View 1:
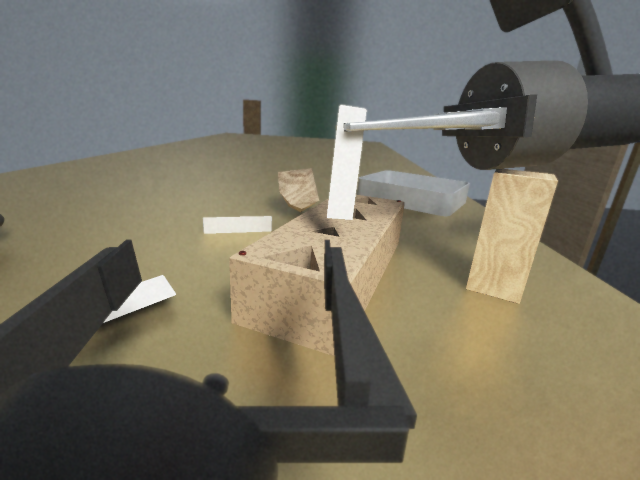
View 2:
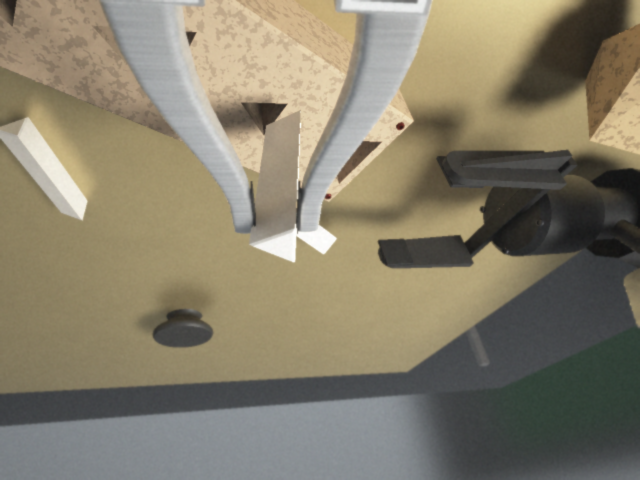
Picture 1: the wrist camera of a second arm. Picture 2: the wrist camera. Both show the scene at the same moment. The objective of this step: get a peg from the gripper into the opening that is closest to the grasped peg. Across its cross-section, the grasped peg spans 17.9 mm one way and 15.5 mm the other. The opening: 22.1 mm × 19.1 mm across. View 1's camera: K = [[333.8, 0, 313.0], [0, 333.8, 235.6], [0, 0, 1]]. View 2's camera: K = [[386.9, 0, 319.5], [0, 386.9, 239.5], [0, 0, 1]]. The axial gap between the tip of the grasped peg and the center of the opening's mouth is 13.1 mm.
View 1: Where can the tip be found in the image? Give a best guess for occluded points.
(337,218)
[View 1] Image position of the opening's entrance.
(328,231)
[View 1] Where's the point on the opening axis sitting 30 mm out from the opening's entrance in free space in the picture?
(331,190)
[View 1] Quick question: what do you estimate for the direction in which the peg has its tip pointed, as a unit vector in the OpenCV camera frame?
[-0.11, 0.98, 0.19]
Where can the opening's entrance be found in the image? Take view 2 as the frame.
(264,114)
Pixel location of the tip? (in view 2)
(289,125)
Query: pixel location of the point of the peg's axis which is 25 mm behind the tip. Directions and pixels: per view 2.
(286,159)
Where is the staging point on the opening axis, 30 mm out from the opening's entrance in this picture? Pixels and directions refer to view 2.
(268,157)
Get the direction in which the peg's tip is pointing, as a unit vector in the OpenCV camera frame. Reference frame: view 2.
[-0.01, -0.76, 0.65]
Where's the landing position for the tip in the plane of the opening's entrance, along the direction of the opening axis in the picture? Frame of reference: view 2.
(286,108)
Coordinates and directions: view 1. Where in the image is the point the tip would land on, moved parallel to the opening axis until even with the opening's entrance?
(335,236)
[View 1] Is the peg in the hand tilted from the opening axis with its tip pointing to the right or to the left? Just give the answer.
Left
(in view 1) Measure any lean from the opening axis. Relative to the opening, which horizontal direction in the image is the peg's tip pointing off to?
Left
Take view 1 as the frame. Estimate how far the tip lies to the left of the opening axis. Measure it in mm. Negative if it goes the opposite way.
-5.8
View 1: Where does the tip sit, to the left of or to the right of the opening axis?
Right
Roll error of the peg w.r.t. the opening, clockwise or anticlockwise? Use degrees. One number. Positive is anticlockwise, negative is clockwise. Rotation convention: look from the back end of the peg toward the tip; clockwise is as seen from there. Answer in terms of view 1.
33.6
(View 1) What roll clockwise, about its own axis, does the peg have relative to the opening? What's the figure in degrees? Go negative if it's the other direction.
-33.6
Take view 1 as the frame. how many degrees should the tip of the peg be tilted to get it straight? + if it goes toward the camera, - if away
-9.4°
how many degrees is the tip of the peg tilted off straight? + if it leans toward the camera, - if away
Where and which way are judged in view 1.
+9.4°
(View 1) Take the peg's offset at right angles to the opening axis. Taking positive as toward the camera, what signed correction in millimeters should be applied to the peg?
-9.3 mm
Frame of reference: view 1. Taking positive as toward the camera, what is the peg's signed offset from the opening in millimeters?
+9.3 mm
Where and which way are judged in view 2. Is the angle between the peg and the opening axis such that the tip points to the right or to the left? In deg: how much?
Right, 7.9 deg
